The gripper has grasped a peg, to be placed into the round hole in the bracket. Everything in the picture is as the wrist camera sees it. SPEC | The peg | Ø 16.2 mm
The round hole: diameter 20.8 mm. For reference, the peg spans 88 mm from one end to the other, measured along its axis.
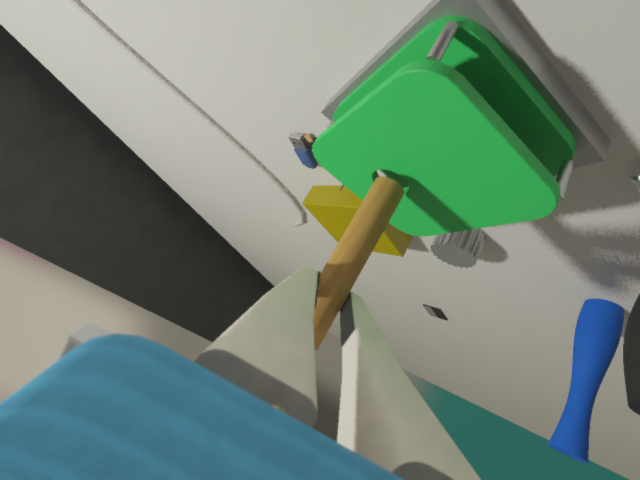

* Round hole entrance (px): [390, 183]
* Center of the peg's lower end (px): [390, 185]
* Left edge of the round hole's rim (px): [372, 174]
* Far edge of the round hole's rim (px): [385, 192]
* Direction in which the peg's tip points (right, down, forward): [0.50, -0.83, 0.23]
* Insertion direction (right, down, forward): [0.47, -0.82, 0.33]
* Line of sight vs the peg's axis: 64°
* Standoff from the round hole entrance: 6.2 mm
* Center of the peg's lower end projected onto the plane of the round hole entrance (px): [395, 175]
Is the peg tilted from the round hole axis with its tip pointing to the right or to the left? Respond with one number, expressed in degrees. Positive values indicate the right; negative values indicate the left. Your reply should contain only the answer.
1
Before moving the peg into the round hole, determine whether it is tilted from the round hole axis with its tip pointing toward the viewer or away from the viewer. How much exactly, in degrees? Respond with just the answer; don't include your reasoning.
Toward, 6°
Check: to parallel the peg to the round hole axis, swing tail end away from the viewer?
No
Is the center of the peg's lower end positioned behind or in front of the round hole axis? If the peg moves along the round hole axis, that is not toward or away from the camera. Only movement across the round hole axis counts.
In front
